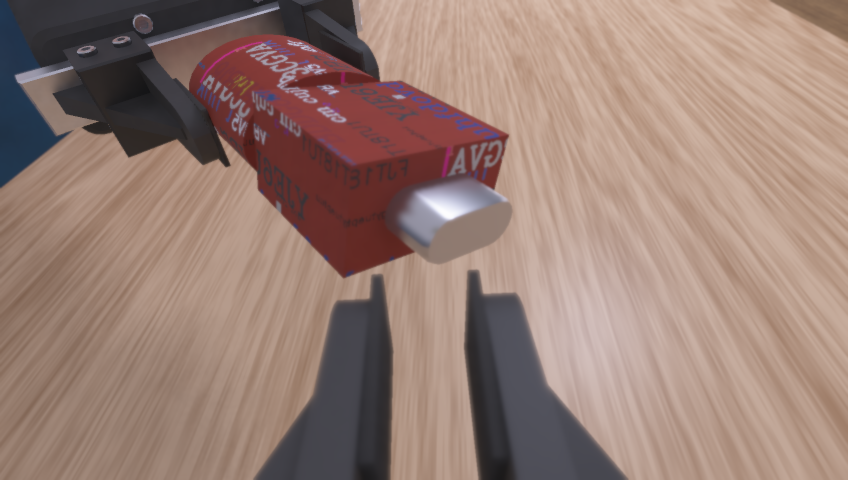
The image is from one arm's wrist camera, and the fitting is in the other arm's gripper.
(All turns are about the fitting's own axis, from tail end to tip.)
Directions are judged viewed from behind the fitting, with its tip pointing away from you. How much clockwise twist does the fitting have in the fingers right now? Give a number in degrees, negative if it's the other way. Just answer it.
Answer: -16.1
